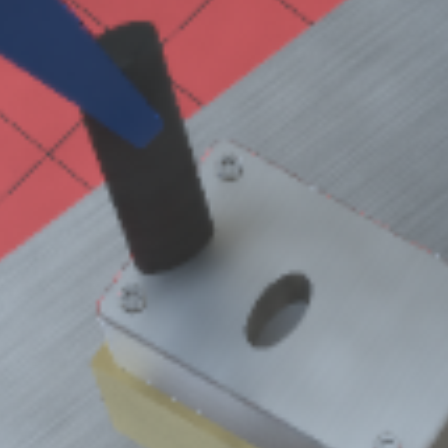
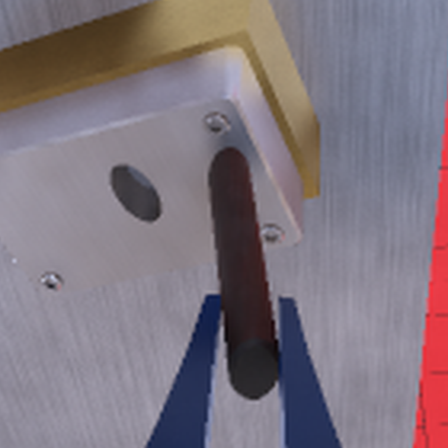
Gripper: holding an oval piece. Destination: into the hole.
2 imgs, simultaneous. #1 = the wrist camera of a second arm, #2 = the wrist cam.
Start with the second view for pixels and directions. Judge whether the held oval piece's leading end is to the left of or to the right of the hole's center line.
right
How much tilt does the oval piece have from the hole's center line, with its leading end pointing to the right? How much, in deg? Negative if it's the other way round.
-10.3
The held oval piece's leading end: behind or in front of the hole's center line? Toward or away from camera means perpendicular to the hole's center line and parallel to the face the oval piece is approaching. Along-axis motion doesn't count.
in front
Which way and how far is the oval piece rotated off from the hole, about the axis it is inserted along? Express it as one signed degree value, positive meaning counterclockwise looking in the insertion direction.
-21.7°
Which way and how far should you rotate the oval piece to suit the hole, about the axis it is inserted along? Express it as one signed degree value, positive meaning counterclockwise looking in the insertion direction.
+21.7°
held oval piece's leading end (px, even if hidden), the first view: x=175, y=249
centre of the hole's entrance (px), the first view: x=278, y=310
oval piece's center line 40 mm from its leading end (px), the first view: x=116, y=65
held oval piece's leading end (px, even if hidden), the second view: x=228, y=175
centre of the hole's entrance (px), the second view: x=136, y=194
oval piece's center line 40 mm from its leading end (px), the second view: x=252, y=354
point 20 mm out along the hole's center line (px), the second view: x=116, y=269
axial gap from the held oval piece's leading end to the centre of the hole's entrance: 2 mm
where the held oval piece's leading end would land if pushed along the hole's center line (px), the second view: x=229, y=168
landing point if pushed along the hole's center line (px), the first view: x=177, y=256
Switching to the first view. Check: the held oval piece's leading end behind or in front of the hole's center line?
behind
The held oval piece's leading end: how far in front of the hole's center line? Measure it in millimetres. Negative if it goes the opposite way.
-14
